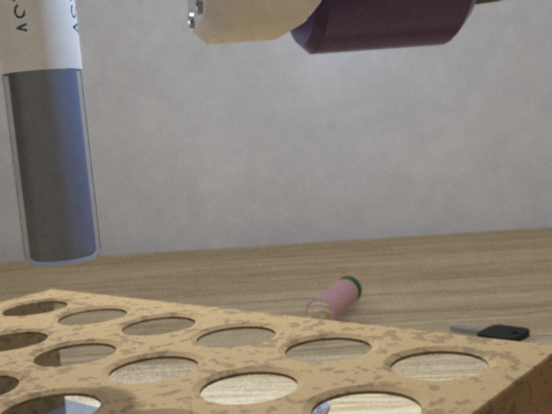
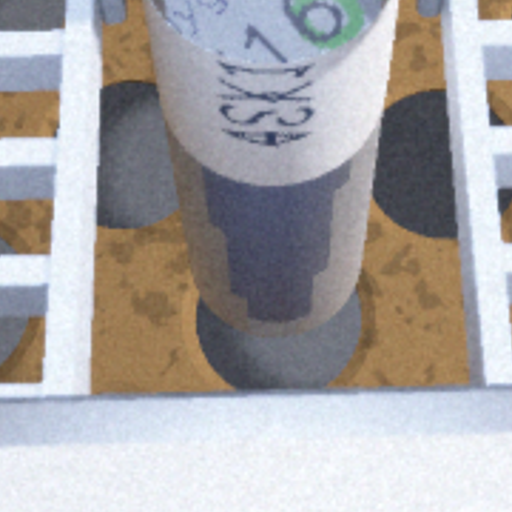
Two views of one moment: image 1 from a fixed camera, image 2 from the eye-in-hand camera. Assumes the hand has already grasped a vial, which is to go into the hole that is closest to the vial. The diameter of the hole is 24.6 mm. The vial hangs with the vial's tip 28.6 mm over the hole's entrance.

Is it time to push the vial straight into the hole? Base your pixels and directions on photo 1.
Yes. It's lined up and straight, so push it straight in.
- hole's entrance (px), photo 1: (74, 351)
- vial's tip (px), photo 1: (64, 259)
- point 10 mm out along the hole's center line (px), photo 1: (71, 319)
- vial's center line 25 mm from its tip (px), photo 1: (54, 175)
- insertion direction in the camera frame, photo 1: [0.08, 0.99, 0.12]
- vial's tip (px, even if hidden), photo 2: (275, 252)
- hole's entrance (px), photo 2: (278, 313)
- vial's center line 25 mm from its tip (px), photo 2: (274, 184)
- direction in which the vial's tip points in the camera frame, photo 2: [0.00, 0.51, 0.86]
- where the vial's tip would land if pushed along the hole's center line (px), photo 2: (276, 313)
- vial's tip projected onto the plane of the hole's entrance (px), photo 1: (74, 352)
